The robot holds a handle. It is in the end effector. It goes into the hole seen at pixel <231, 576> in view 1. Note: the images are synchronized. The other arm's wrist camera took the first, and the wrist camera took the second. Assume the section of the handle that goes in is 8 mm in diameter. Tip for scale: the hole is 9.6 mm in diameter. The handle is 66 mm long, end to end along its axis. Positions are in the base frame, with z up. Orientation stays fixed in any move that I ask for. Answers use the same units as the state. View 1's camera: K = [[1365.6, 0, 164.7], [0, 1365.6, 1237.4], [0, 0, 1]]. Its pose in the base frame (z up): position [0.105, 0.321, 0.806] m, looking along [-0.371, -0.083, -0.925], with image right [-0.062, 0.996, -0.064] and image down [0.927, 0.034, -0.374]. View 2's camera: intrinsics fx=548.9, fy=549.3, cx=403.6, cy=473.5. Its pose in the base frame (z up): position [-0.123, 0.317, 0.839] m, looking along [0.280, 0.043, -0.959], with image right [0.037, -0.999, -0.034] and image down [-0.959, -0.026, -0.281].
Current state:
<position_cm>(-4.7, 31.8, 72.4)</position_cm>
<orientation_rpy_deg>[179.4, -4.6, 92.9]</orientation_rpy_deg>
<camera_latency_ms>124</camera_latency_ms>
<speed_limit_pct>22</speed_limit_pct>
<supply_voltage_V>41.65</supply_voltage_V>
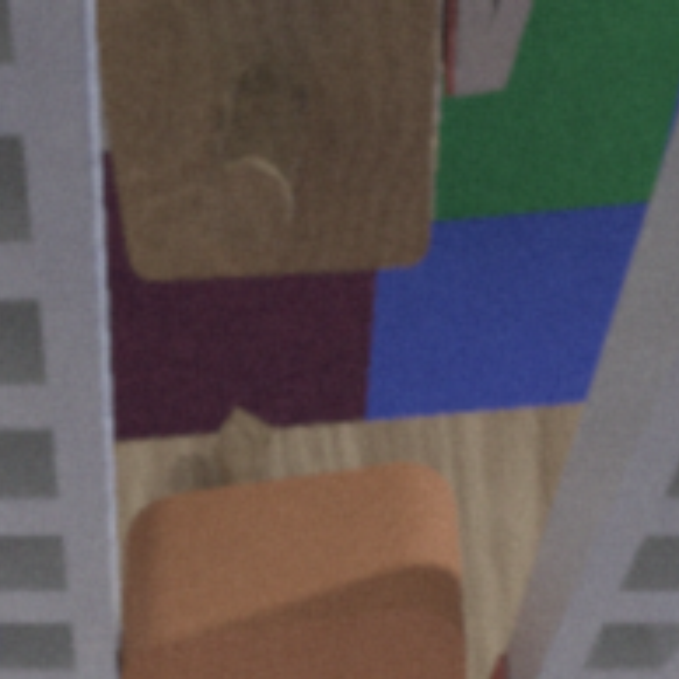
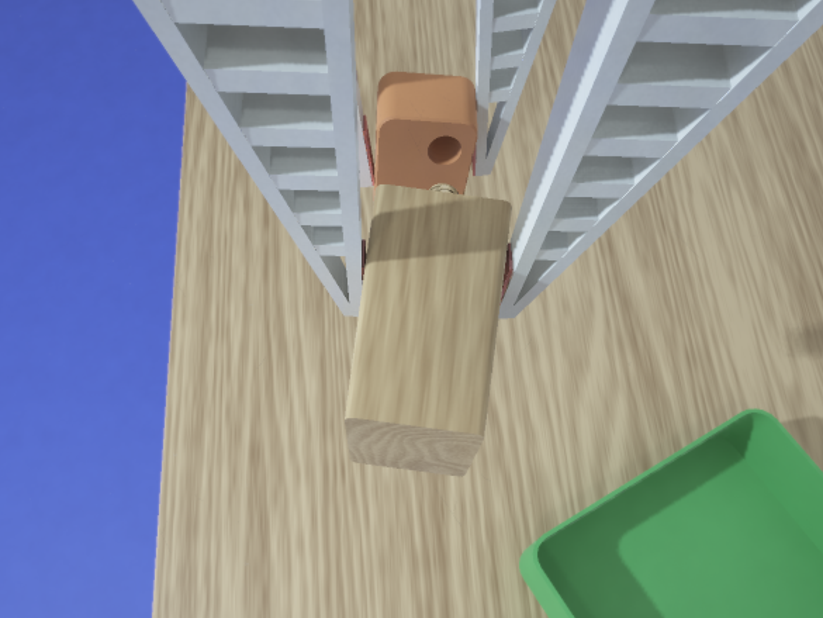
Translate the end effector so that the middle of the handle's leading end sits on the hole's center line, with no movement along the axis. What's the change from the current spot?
(0.0, -0.2, -1.3)
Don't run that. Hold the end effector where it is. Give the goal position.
(-4.7, 31.8, 72.4)
